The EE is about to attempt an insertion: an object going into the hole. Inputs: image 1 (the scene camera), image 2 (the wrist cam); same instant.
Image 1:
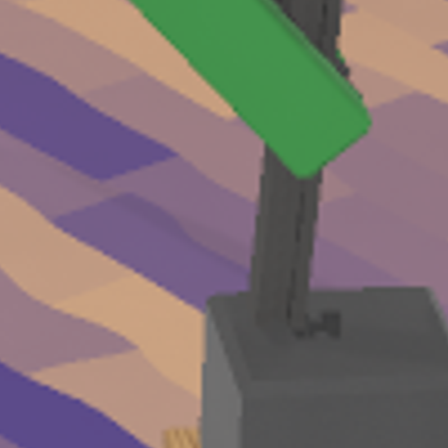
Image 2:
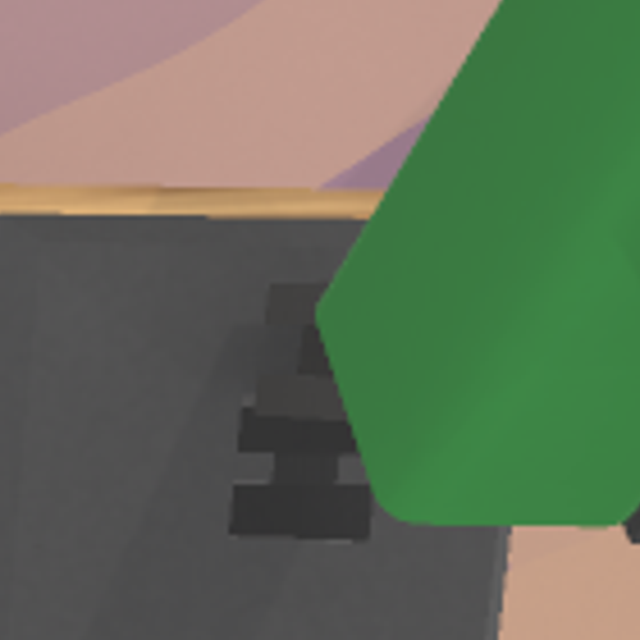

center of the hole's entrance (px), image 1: (318, 325)
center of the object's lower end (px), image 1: (275, 317)
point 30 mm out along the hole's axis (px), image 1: (328, 140)
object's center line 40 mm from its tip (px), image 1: (304, 68)
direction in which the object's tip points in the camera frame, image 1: [-0.21, 0.88, 0.43]
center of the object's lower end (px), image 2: (324, 350)
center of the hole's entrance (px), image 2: (305, 468)
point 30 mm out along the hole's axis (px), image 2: (626, 463)
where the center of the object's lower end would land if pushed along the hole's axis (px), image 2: (307, 352)
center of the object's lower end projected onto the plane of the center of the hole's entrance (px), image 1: (274, 329)
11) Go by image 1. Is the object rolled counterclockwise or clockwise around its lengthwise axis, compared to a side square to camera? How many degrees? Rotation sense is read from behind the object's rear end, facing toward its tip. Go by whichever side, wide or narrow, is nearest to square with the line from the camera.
Hard to tell from this view: probably between 22° clockwise and 20° counterclockwise. A closer look or another angle would help.
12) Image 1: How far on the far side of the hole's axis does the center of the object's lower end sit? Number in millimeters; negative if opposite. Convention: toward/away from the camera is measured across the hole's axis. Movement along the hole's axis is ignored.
-1.9
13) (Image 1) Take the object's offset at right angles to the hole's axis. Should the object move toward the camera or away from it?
away
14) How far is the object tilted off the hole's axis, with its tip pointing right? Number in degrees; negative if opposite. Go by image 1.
-3
